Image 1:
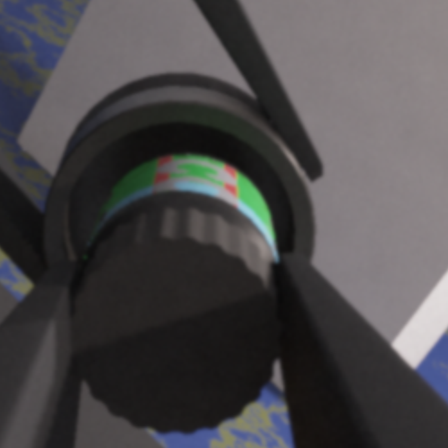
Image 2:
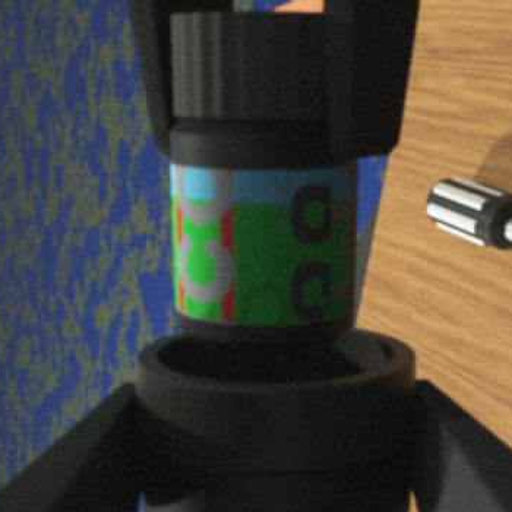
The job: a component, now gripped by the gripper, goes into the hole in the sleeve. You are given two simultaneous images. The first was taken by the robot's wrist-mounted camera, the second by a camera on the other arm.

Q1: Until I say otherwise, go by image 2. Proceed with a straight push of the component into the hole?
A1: Yes. It's lined up and straight, so slide it straight in.
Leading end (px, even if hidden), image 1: (184, 234)
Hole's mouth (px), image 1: (178, 237)
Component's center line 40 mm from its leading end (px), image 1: (175, 332)
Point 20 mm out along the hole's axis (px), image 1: (178, 282)
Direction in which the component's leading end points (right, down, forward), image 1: [0.06, -0.35, 0.94]
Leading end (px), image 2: (265, 334)
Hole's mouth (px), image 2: (275, 351)
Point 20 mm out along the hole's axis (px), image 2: (273, 210)
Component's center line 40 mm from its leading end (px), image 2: (265, 32)
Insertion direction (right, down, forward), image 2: [0.01, 0.95, 0.32]
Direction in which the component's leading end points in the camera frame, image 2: [0.00, 0.93, 0.36]
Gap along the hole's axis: 2.6 mm
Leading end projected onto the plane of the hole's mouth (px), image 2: (265, 352)
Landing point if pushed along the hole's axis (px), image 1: (184, 229)

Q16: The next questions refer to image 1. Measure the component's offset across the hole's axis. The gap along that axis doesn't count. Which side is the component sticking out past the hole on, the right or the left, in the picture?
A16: right

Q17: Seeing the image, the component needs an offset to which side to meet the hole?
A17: The left
